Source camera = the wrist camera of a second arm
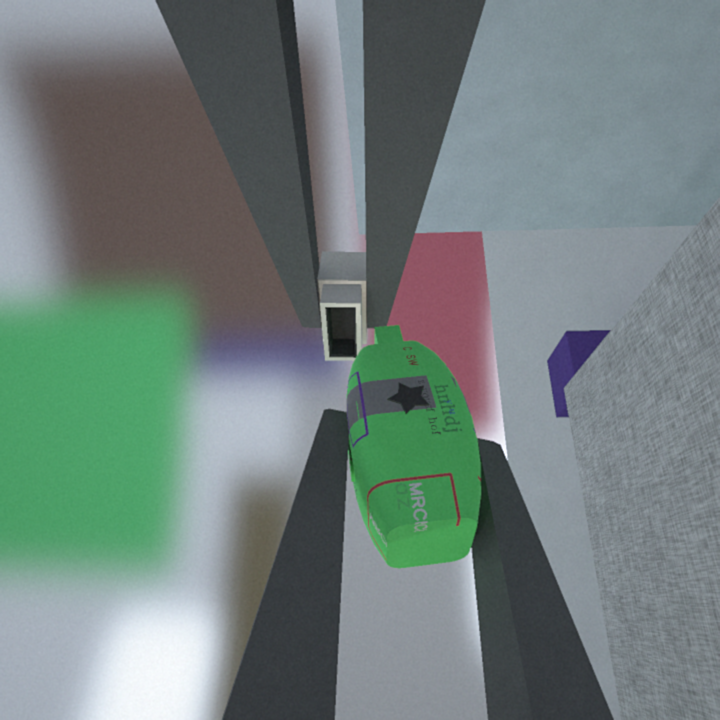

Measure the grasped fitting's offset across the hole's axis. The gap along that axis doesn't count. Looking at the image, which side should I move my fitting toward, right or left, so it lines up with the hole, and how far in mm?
Left, 13.2 mm
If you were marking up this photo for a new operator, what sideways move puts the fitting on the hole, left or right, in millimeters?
Left, 13.2 mm
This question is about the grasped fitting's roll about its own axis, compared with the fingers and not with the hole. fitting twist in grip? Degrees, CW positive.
-17.1°
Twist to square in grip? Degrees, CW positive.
+17.1°
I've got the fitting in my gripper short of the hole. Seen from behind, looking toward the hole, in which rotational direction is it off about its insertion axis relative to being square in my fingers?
Counter-clockwise
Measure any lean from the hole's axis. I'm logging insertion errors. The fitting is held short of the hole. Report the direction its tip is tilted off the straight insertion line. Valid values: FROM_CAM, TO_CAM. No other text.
FROM_CAM
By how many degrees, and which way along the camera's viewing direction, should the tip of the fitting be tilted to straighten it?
1.8° toward the camera
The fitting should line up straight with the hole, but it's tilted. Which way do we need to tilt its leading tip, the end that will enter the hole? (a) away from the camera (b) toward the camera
b
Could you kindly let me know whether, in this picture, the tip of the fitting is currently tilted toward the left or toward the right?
The tip is tilted toward the left.
